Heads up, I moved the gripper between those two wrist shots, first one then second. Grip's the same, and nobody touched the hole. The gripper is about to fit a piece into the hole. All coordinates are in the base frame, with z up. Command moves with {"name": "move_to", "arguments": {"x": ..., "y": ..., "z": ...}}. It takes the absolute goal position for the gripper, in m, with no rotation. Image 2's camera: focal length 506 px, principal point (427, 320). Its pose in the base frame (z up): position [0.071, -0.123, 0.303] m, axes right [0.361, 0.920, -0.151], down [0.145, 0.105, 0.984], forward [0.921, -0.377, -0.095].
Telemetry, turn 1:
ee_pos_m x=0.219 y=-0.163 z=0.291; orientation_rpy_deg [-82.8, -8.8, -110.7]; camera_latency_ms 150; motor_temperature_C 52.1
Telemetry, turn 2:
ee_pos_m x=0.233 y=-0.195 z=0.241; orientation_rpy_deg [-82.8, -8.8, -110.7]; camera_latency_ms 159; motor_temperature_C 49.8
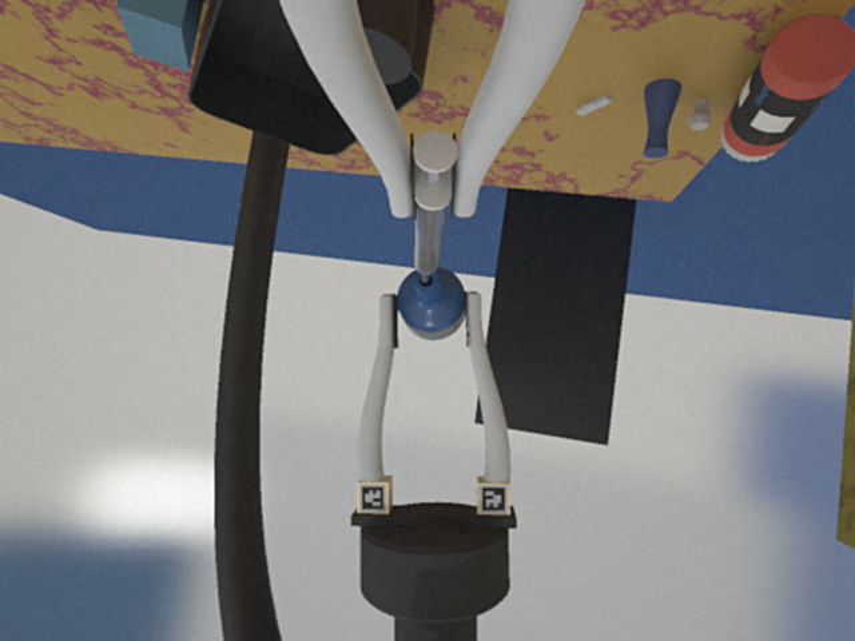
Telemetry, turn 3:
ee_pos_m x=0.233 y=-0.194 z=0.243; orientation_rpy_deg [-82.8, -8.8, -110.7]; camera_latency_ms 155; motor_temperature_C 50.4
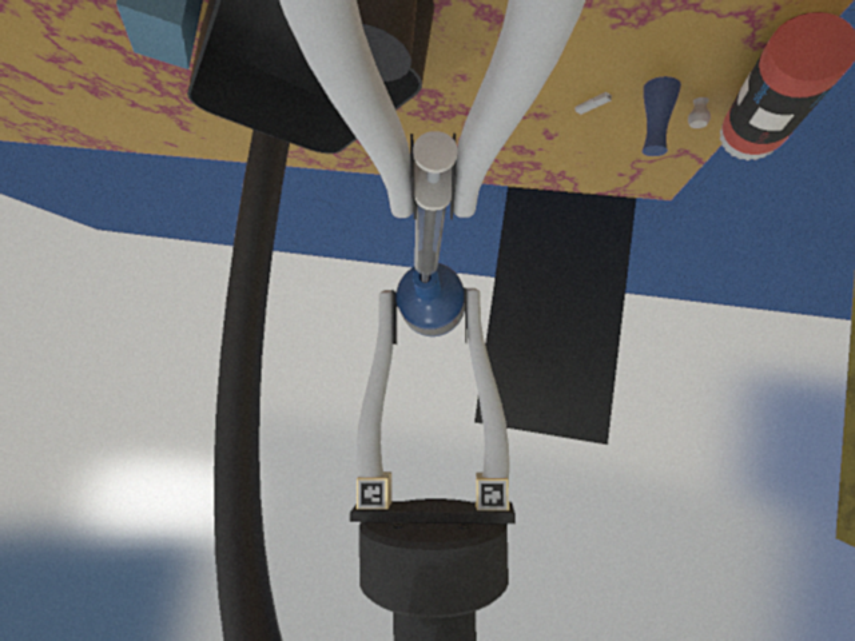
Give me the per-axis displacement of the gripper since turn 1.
x=0.014 y=-0.031 z=-0.048
